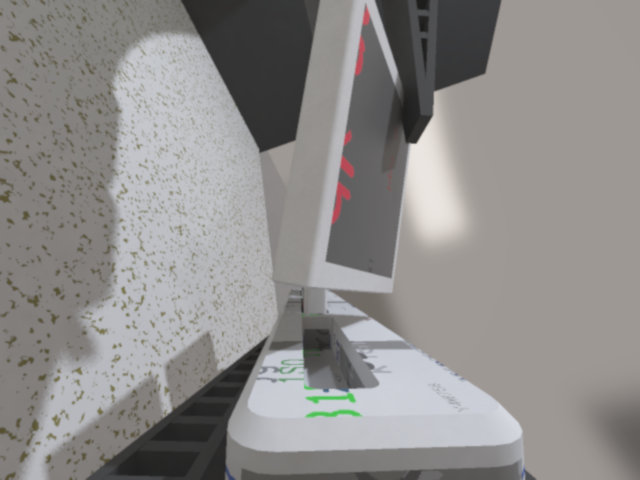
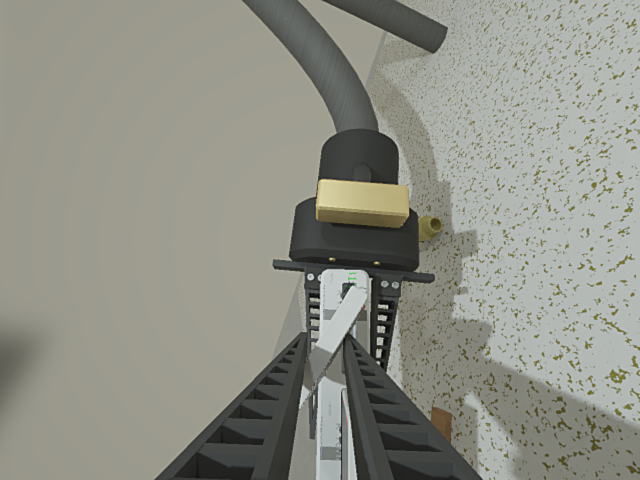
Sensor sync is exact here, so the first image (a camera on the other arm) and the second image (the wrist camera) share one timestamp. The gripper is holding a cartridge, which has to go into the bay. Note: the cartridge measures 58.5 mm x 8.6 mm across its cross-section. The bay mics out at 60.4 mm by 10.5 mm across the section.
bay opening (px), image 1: (324, 336)
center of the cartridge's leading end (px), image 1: (349, 289)
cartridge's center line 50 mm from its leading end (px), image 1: (375, 111)
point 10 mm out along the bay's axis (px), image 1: (324, 293)
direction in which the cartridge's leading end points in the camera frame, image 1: [-0.16, 0.98, -0.11]
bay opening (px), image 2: (349, 327)
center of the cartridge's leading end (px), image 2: (339, 336)
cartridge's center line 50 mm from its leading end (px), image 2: (329, 344)
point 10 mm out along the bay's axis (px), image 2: (350, 327)
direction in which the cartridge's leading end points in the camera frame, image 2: [0.17, 0.24, 0.96]
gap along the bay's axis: 10.7 mm
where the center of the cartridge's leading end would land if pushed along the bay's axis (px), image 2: (338, 335)
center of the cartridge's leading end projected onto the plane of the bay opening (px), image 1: (349, 331)
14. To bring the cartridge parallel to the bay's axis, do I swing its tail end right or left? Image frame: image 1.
left
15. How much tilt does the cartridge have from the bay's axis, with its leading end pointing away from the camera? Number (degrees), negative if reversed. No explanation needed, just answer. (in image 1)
-1
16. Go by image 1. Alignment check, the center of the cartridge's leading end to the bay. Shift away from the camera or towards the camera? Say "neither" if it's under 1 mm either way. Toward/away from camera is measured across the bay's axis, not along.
towards
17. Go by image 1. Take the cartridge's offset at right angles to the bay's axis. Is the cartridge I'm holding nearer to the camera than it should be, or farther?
It's farther than it should be.
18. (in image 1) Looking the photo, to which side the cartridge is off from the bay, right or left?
Right
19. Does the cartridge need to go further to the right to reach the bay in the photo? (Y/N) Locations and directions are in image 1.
N
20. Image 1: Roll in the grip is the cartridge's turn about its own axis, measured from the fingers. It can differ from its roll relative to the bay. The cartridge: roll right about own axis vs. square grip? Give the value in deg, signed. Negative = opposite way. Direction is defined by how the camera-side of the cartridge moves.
-32
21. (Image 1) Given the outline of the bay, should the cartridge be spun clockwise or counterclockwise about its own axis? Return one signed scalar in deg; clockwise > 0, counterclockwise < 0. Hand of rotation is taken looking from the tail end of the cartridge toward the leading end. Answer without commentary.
-32
